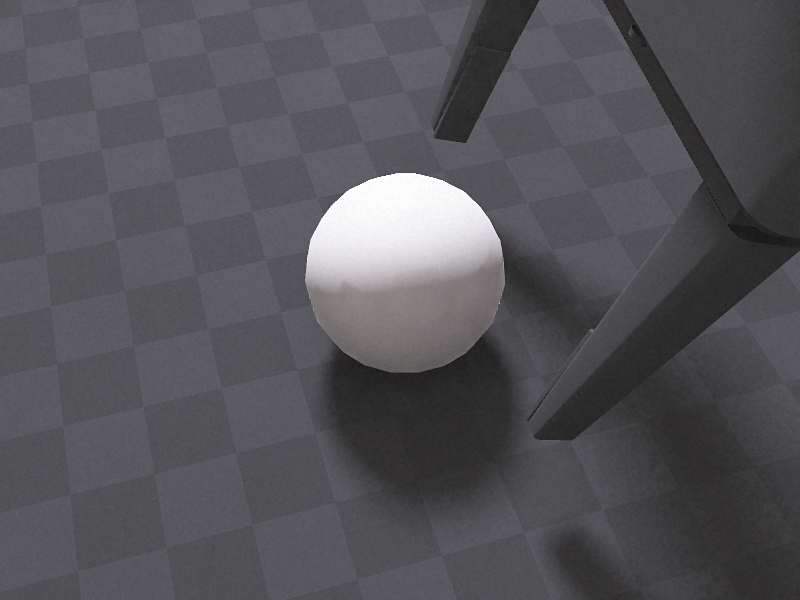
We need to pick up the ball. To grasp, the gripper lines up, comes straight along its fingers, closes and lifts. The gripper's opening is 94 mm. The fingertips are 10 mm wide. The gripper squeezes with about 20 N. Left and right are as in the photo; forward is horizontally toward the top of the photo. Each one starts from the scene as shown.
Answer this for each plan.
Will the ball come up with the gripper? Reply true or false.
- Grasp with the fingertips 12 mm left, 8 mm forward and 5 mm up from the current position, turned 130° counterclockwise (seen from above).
true
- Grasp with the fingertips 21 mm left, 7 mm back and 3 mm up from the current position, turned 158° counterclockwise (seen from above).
true
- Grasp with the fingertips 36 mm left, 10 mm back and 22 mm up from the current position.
false
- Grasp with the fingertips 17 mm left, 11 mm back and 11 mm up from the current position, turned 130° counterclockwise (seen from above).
true
